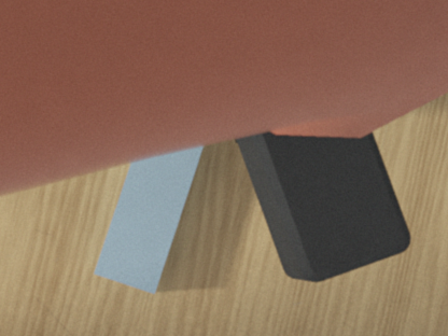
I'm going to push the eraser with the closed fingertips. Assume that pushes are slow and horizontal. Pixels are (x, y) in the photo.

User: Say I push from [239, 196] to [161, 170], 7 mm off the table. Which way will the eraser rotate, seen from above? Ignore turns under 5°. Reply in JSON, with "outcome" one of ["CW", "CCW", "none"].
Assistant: {"outcome": "CCW"}
